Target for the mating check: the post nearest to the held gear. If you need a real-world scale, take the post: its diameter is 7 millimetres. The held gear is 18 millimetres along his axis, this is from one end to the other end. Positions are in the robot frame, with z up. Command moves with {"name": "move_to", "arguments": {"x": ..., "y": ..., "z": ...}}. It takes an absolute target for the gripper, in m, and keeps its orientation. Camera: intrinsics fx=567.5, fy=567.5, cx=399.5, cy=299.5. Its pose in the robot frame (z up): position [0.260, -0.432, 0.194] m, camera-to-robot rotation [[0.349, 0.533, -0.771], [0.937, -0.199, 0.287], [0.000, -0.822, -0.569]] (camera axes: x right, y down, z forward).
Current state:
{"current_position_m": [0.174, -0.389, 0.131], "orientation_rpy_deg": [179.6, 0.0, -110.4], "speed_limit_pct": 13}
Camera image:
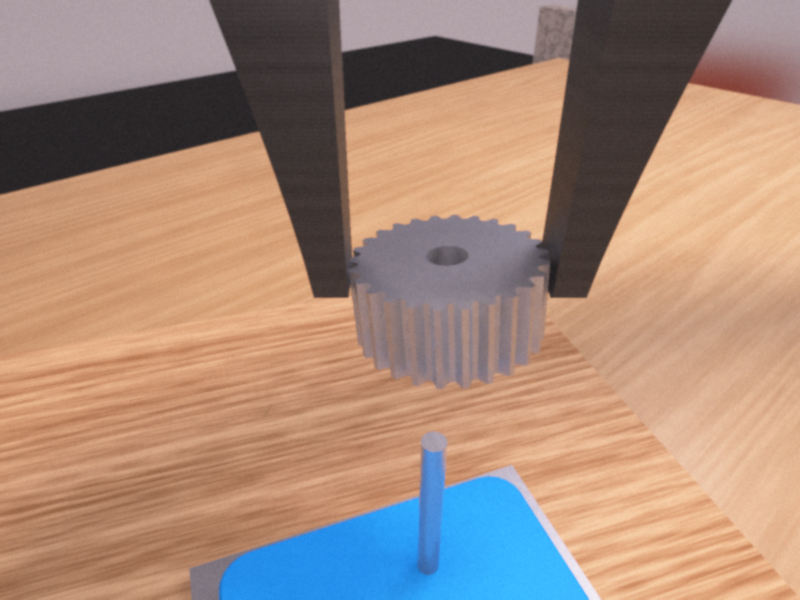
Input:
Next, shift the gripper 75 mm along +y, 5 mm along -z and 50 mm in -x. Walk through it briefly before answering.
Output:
Now at [0.174, -0.389, 0.131]
Move by [-0.050, 0.075, -0.005]
x: 0.174 - 0.050 = 0.124
y: -0.389 + 0.075 = -0.314
z: 0.131 - 0.005 = 0.126
Answer: {"name": "move_to", "arguments": {"x": 0.124, "y": -0.314, "z": 0.126}}
